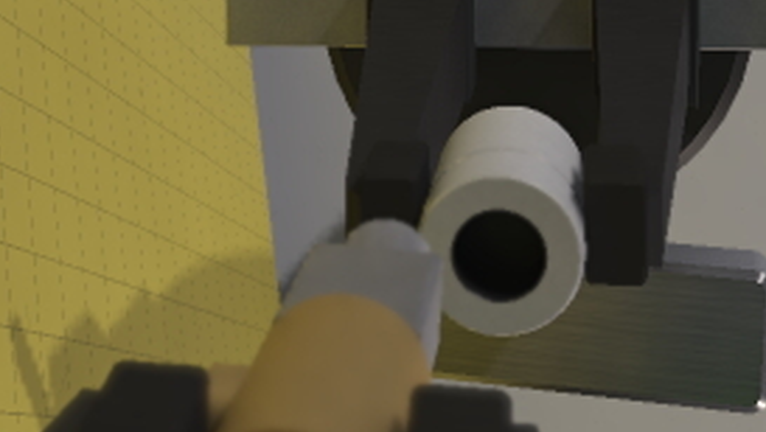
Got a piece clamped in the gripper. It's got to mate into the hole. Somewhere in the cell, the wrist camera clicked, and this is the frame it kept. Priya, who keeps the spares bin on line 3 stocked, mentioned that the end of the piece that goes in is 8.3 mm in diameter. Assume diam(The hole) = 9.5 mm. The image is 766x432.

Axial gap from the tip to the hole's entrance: 0.025 m
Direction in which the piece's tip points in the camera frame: [0.16, -0.13, 0.98]
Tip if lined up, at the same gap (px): (485, 347)
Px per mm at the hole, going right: 10.0
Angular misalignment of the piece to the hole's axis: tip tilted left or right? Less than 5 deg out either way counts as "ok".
ok
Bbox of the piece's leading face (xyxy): [342, 220, 432, 308]
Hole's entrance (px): (498, 256)
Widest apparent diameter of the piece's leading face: 92 px
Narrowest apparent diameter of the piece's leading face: 86 px
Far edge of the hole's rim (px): (488, 299)
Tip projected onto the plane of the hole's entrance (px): (414, 185)
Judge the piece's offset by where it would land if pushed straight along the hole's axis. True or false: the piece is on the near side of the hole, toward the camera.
True
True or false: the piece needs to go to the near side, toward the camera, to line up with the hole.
False
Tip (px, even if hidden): (386, 264)
